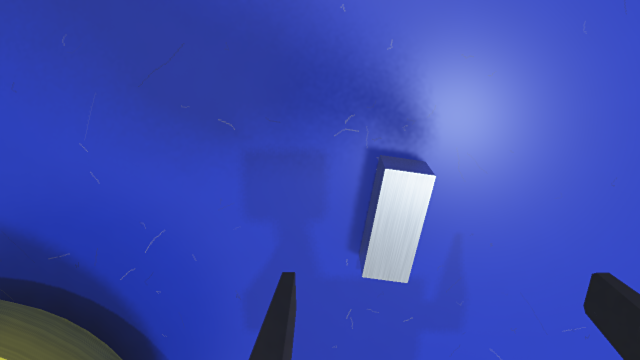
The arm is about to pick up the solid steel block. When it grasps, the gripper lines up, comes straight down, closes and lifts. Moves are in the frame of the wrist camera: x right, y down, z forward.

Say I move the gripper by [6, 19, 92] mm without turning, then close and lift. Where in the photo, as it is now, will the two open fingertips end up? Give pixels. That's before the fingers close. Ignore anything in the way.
[320, 277] and [475, 278]

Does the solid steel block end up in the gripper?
No

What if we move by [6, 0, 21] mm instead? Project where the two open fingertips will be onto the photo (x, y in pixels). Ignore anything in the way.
[319, 271] and [563, 271]

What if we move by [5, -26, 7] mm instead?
[317, 187] and [591, 186]

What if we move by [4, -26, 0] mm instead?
[310, 188] and [602, 188]

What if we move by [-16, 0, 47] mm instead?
[260, 255] and [461, 255]

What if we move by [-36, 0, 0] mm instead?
[157, 289] and [447, 290]

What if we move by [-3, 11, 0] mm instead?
[284, 329] and [576, 331]

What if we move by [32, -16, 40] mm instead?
[392, 214] and [604, 214]

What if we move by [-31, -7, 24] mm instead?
[203, 247] and [440, 248]
